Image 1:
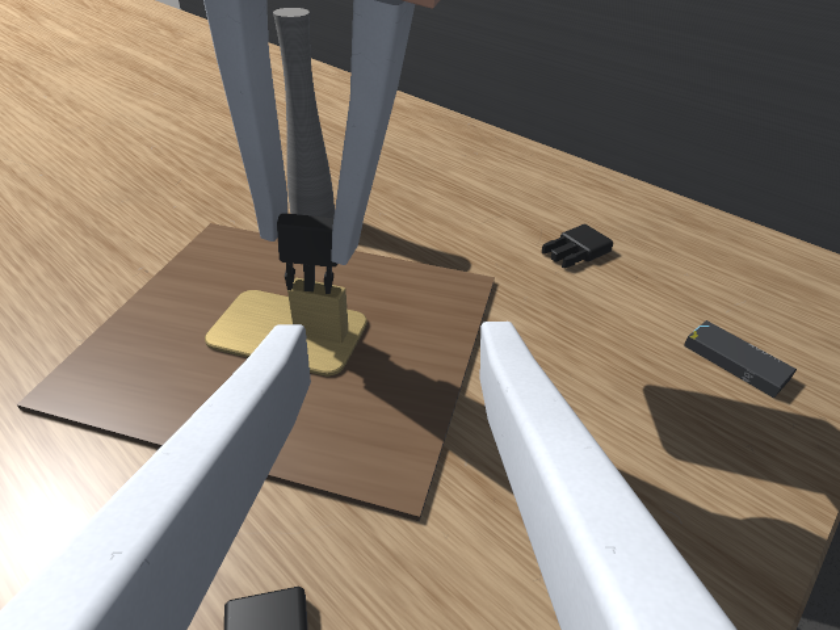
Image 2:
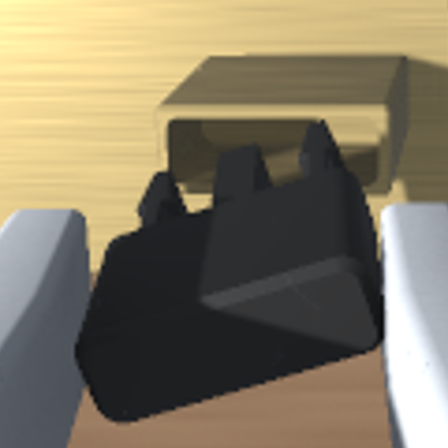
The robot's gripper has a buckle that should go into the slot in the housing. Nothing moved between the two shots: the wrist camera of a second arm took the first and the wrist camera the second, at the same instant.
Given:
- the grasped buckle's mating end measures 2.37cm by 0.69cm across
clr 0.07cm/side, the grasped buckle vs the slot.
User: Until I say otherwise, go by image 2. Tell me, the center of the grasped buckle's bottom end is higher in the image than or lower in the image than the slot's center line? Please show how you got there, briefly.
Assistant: Tip at [248, 173], slot at [271, 151]
Gap along the axis ≈ 1.7 mm
Pushed straight in, it lands at [250, 169]
Its miss has a component of 18.4 px down in the image
Scale that way ≈ 8.18 px/mm
Offset = 18.4 / 8.18 = 2.2 mm
Final answer: lower

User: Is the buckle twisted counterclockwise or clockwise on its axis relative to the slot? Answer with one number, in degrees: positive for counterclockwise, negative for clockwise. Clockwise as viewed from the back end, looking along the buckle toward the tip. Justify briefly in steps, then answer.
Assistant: Across its tip, its midline runs from [162, 200] to [334, 145]
Matched to the slot, that would run from [157, 176] to [339, 169]
So it's rolled about 16° counterclockwise
Final answer: 16

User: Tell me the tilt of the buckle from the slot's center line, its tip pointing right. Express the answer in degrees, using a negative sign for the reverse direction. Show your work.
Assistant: Tip at [248, 173]
30 mm back along its center line: [236, 285]
If it were straight, that would be at [192, 260]
The difference has a component of 42.6 px right
At about 10.16 px/mm, that's 42.6 / 10.16 = 4.2 mm
Its back end leans asin(4.2 / 30) = 8° that way, so its tip points left
Final answer: -8

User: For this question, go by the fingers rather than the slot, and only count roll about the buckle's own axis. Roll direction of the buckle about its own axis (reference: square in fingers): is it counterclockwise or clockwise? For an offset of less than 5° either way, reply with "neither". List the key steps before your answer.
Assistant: Across its tip, its midline runs from [162, 200] to [334, 145]
Square in the fingers, that would run from [156, 174] to [339, 171]
So it's rolled about 18° counterclockwise
Final answer: counterclockwise

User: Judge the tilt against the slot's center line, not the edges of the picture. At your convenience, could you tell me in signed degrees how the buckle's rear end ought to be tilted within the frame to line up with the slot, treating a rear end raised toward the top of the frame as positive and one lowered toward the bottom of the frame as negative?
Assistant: +5°

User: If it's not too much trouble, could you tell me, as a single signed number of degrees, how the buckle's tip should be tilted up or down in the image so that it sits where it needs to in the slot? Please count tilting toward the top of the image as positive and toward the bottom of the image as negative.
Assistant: -5°

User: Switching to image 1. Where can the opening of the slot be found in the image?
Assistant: [316, 288]

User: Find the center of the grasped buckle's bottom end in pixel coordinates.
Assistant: [309, 287]

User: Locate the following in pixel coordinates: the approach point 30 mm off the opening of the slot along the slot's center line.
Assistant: [310, 238]

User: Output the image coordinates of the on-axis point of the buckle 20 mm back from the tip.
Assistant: [309, 258]

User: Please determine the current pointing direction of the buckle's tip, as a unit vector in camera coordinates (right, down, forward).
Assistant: [-0.13, 0.66, 0.74]

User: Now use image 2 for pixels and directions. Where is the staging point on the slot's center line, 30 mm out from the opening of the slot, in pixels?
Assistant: [221, 233]

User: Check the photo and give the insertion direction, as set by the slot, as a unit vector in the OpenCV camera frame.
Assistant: [0.15, -0.29, 0.95]

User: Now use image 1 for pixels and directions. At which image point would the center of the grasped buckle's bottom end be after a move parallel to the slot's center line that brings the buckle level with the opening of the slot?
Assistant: [309, 289]
